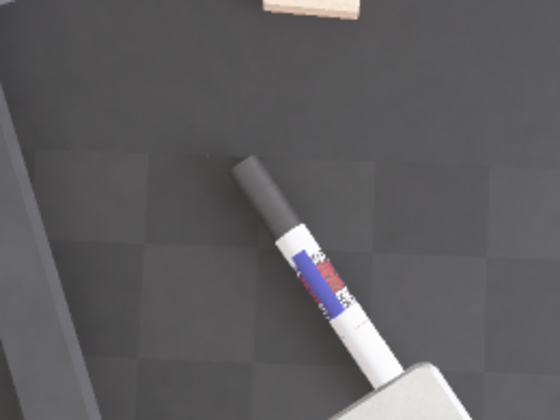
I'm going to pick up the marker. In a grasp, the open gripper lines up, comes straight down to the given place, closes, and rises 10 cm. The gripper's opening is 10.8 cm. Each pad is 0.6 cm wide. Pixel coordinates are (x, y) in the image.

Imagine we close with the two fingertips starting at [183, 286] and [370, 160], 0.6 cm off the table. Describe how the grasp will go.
It's held firmly, and lifts cleanly.
